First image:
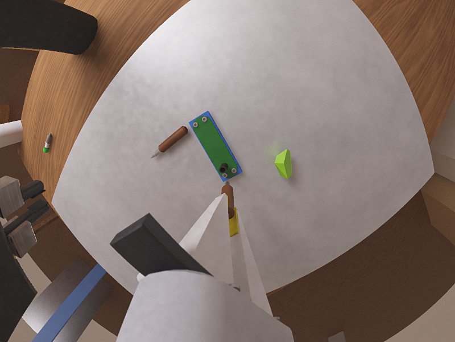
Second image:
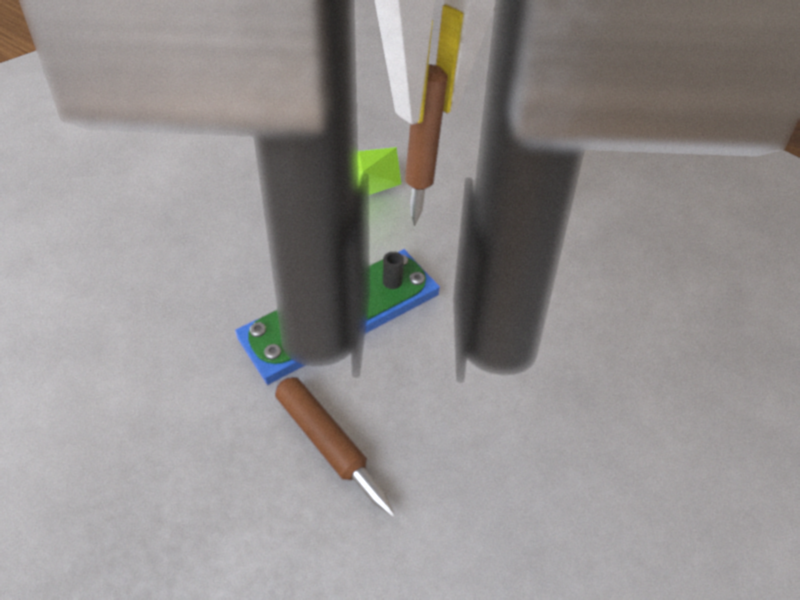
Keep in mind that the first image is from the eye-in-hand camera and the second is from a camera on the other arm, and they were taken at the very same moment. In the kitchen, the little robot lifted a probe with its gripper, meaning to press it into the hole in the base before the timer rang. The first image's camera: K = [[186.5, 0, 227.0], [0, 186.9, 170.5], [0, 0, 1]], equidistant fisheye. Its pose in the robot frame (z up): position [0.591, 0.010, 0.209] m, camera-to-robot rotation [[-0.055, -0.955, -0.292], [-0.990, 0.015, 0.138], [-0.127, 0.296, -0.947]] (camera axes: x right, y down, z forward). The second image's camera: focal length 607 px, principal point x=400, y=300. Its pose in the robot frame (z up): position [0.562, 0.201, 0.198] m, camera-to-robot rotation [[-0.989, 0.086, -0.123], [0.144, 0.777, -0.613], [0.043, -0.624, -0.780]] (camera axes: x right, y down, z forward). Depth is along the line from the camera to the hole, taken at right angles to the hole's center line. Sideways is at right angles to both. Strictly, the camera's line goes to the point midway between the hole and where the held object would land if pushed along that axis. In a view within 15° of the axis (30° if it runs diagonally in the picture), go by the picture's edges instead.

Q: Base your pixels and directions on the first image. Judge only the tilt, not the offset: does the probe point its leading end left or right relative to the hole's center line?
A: Left

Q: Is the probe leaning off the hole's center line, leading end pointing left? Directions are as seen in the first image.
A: Yes

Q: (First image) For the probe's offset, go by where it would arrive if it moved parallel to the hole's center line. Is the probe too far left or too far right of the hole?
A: right

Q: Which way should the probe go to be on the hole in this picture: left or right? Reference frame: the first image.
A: left

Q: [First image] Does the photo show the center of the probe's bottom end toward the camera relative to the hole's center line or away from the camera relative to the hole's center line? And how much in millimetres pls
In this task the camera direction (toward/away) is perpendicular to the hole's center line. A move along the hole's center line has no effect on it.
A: Away, 5 mm
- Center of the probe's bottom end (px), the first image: x=227, y=181
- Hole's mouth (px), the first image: x=222, y=169
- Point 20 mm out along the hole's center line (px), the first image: x=219, y=176
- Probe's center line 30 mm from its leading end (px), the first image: x=227, y=194
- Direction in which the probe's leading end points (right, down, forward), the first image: [0.00, -0.34, 0.94]
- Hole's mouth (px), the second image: x=393, y=258
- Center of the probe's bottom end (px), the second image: x=414, y=225
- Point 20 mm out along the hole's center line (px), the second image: x=395, y=222
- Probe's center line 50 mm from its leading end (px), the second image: x=428, y=103
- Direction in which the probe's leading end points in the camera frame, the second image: [-0.07, 0.72, 0.69]
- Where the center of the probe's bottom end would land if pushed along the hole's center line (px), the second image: x=412, y=246
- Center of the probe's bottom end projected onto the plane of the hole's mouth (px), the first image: x=228, y=177

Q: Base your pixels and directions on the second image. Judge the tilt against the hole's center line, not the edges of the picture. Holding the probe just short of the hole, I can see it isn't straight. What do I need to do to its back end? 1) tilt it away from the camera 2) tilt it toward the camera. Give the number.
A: 2

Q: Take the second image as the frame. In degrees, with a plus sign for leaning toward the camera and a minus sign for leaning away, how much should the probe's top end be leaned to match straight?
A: +8°

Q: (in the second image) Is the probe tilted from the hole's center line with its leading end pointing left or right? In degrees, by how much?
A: Left, 1°
